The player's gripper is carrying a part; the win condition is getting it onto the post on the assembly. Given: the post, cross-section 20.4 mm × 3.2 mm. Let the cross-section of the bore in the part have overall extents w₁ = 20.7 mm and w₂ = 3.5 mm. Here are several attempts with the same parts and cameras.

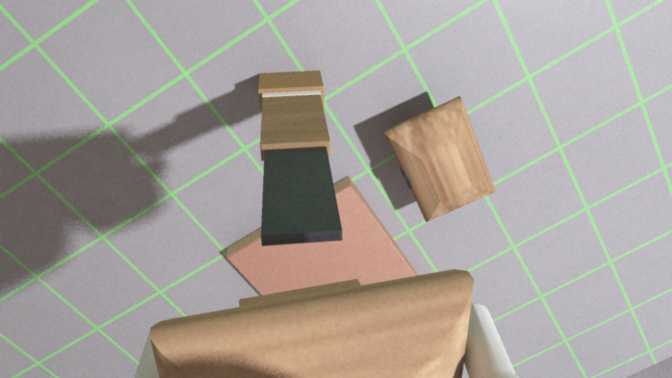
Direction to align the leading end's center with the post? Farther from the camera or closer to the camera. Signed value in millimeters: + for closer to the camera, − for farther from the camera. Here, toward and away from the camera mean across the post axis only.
-2.8
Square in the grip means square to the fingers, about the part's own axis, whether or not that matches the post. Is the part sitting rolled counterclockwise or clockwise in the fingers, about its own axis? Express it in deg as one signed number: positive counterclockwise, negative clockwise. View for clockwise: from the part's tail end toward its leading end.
0
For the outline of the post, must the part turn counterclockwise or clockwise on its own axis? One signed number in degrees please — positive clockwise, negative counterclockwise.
0
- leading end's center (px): (300, 302)
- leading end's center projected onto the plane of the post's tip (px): (296, 230)

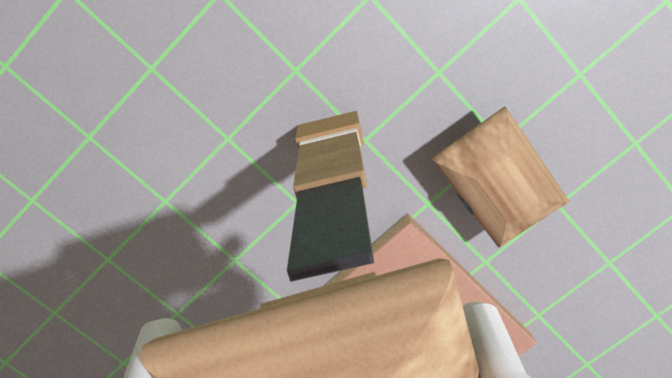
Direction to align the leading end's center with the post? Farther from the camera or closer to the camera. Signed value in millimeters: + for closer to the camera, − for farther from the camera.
-1.1
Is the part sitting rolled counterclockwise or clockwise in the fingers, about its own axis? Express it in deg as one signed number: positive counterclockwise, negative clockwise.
16
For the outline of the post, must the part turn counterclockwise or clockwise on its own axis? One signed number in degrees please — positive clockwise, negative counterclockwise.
4
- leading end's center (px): (322, 300)
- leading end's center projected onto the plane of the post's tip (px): (323, 264)

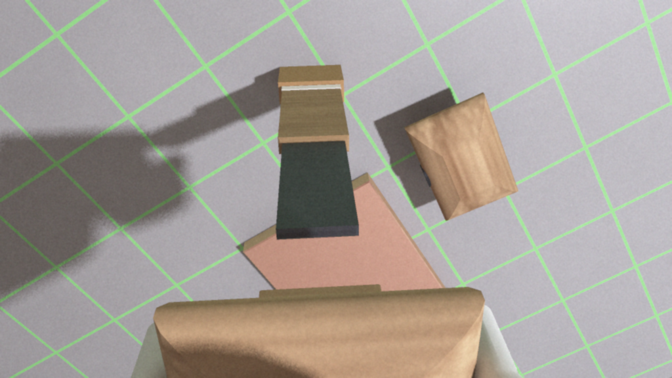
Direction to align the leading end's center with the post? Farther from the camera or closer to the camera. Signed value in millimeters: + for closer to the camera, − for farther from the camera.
0.0
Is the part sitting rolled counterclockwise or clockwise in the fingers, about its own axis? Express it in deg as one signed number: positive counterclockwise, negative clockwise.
0
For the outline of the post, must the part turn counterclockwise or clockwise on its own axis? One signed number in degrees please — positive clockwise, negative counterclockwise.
0
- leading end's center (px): (320, 300)
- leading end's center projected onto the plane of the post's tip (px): (317, 234)

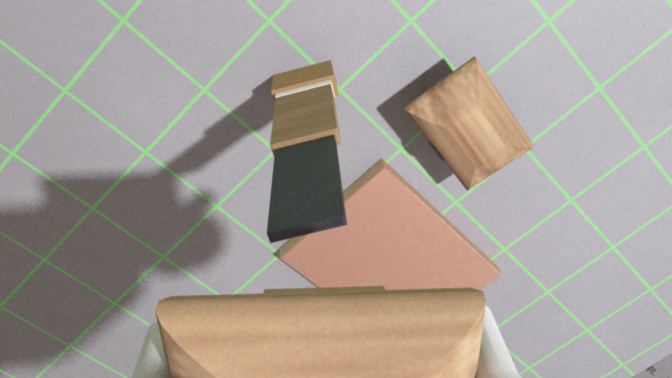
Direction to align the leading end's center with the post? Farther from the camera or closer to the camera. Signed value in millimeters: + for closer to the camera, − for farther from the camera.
-1.8
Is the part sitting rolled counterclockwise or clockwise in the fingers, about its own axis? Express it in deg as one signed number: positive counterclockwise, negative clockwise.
0
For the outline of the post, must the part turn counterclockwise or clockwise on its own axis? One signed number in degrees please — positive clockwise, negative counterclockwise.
-13
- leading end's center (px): (324, 300)
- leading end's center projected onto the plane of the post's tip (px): (320, 224)
